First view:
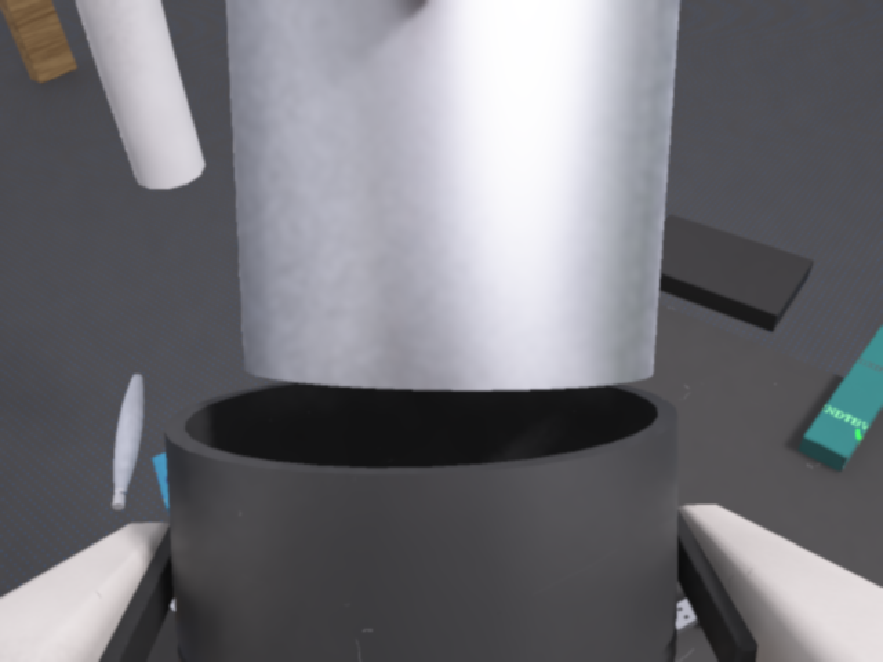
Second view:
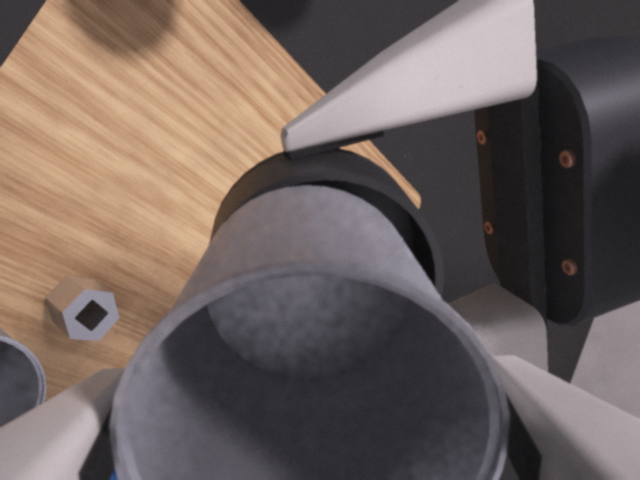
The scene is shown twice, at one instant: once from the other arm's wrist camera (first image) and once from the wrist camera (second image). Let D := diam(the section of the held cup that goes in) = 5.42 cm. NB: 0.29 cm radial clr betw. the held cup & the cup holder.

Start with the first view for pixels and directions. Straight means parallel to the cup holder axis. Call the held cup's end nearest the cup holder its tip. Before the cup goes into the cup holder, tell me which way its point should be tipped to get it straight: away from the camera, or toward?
Away

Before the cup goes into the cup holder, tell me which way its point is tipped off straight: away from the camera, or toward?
Toward

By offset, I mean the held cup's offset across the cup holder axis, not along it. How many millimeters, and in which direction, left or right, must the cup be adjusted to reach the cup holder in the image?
3.5 mm, left

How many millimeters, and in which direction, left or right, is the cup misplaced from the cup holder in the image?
3.5 mm, right

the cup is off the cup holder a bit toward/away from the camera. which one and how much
away, 4.4 mm

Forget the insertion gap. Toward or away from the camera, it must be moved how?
Toward the camera

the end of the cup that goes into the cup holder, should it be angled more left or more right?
right

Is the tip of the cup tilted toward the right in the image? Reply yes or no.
no
